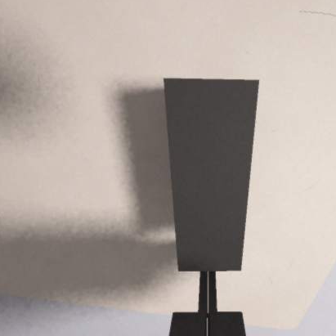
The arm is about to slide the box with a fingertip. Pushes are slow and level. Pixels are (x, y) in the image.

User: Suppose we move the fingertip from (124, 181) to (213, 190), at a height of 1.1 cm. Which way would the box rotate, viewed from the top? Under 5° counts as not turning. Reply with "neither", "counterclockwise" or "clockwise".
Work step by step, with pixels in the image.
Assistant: In the image, it goes mostly right.
The center of mass is at (210, 176). Projected to the push's height, it's at (210, 168).
The push's line passes below the center of mass.
Pushing right, below the center of mass, turns it counterclockwise.
Answer: counterclockwise
